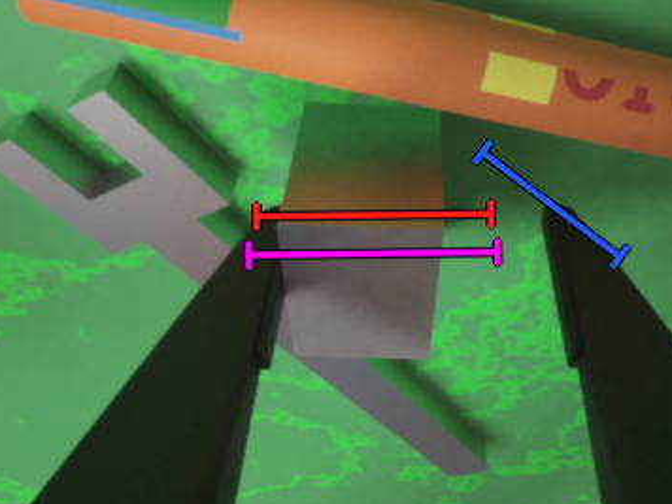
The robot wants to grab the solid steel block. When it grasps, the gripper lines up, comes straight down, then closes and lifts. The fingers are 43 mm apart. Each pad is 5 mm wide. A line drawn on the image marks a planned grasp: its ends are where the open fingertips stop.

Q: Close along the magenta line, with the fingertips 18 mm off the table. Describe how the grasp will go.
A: It's held firmly, and lifts cleanly.
